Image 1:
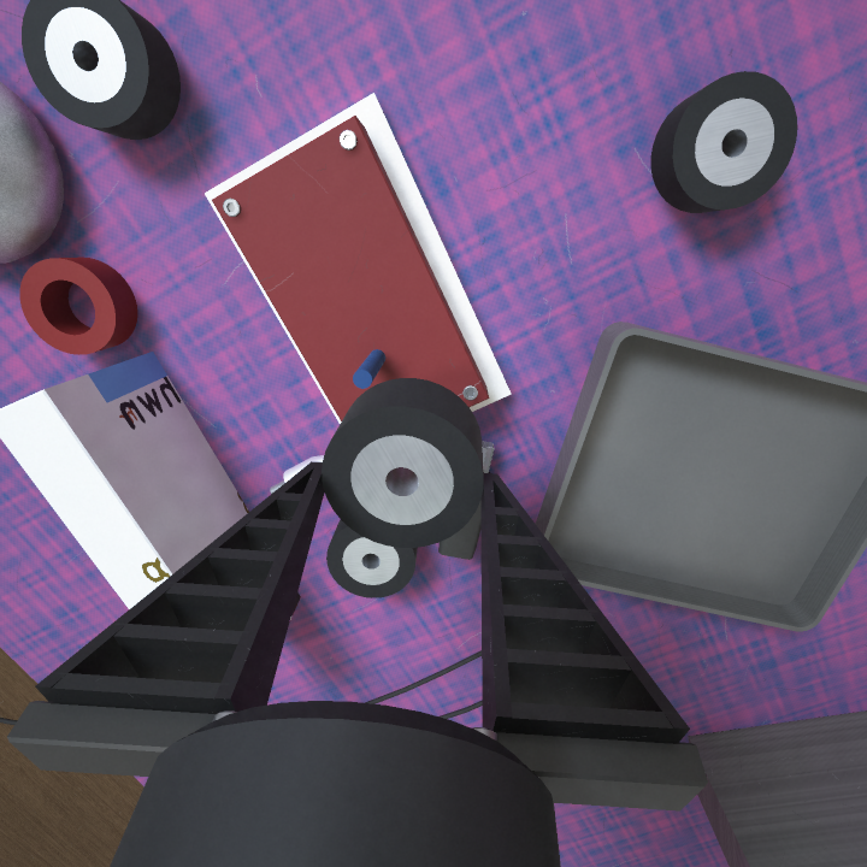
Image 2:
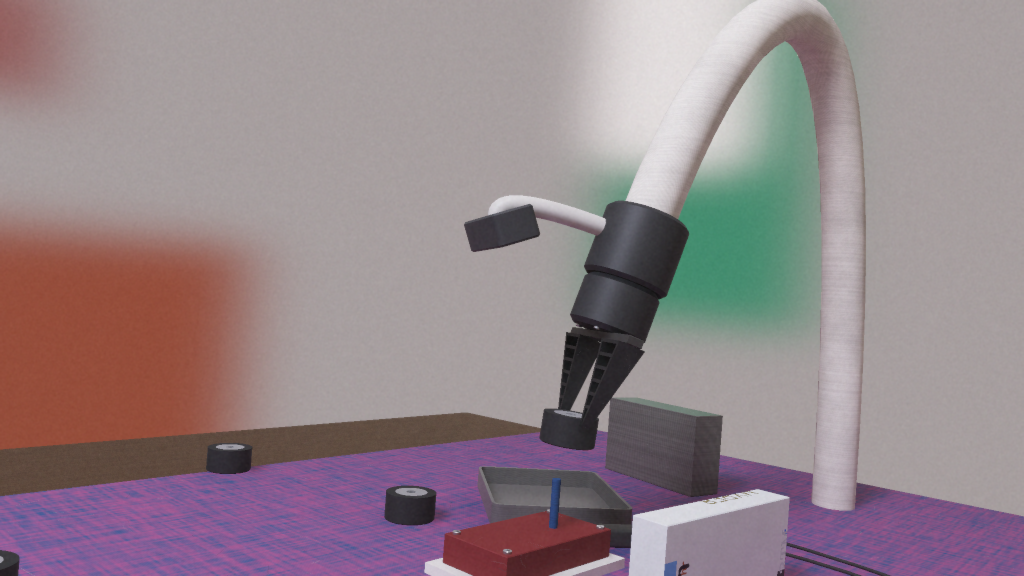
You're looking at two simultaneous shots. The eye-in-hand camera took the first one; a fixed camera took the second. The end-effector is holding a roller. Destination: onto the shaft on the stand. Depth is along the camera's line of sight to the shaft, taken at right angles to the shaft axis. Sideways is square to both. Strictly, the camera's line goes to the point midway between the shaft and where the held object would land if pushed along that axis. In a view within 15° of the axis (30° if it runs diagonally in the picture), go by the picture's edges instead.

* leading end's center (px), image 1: (411, 444)
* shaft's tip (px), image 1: (362, 379)
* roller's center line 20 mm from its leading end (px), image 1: (402, 479)
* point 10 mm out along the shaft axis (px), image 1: (356, 387)
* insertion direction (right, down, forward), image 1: [0.02, -0.36, 0.93]
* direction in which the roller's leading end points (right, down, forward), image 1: [0.05, -0.43, 0.90]
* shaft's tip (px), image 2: (556, 478)
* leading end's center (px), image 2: (566, 443)
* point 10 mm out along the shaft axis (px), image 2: (557, 464)
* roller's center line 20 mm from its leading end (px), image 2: (571, 416)
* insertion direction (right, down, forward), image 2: [-0.08, 1.00, -0.01]
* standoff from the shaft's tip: 21.1 mm
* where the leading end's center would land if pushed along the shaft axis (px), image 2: (564, 473)
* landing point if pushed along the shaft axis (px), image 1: (416, 420)
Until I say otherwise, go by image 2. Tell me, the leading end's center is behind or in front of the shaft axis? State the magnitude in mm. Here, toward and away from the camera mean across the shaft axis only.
behind, 21.0 mm
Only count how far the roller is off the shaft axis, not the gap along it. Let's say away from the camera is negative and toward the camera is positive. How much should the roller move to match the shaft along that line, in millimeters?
+21.0 mm
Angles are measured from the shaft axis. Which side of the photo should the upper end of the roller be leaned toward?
The left.
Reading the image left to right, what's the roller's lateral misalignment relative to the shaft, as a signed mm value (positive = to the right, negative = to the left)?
+5.1 mm
